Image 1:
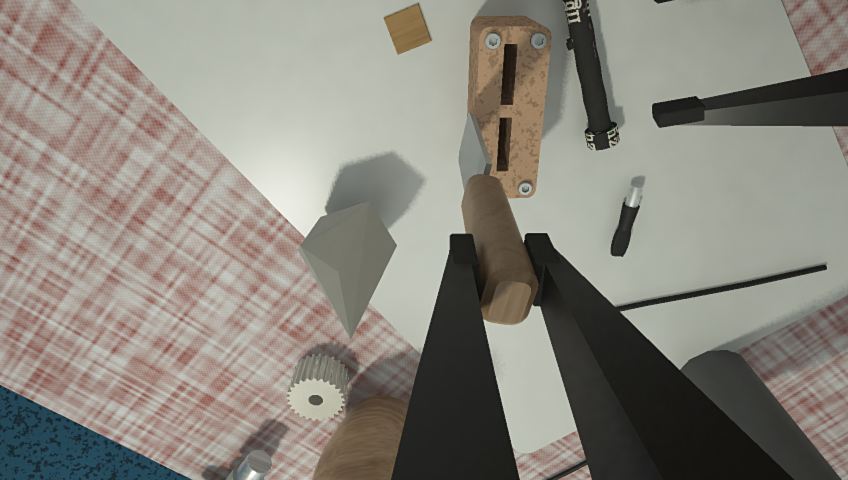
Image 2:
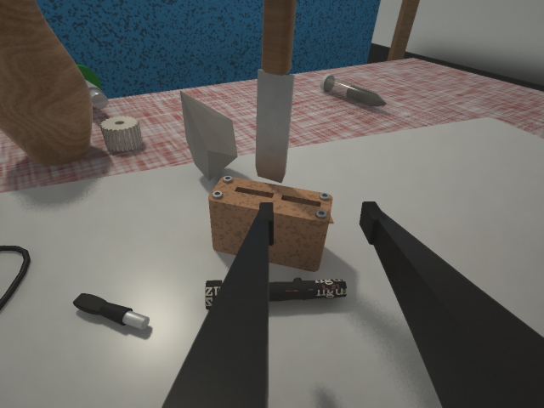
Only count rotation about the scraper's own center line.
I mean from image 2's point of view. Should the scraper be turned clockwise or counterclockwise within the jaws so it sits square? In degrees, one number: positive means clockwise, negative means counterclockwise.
-11
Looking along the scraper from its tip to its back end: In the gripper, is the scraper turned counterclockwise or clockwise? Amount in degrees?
11 deg counterclockwise
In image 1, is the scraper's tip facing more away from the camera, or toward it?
away
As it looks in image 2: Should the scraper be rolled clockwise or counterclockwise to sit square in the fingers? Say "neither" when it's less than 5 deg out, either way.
counterclockwise
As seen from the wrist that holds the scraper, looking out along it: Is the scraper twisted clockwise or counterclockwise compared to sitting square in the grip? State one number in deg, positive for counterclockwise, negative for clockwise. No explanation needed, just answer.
-11
